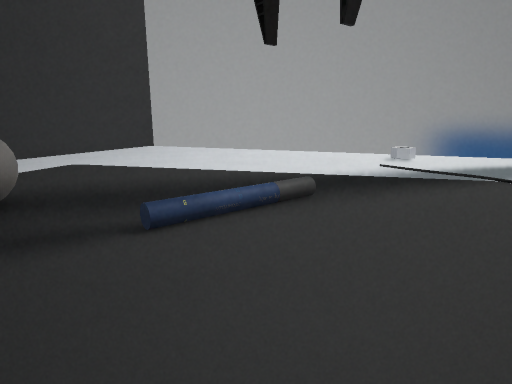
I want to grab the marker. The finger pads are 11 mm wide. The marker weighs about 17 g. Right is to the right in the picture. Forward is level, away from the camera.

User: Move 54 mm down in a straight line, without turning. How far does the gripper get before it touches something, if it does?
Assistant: All the way
